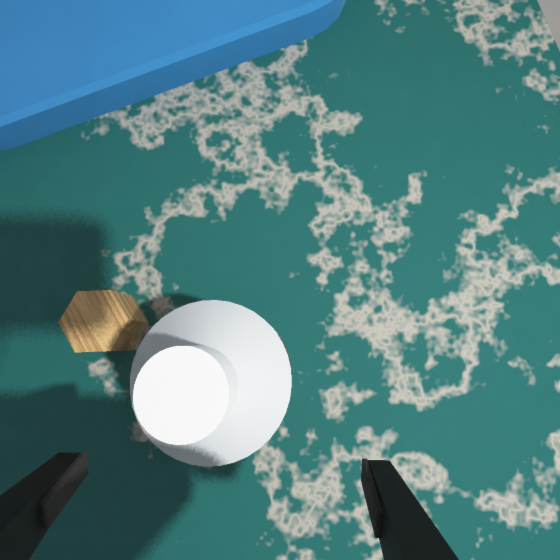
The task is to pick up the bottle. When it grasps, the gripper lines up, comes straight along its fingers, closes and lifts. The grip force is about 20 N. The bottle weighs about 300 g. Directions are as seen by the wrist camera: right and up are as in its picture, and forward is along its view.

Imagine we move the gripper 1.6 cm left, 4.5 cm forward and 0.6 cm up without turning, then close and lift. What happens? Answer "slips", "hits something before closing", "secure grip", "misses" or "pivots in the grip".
secure grip

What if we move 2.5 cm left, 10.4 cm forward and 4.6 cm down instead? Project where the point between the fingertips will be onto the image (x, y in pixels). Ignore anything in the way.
[202, 466]

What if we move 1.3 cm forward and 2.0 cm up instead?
[228, 387]

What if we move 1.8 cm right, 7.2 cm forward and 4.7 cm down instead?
[281, 497]

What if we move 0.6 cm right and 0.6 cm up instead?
[244, 446]

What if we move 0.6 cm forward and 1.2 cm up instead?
[226, 419]

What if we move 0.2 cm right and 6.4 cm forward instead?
[247, 402]
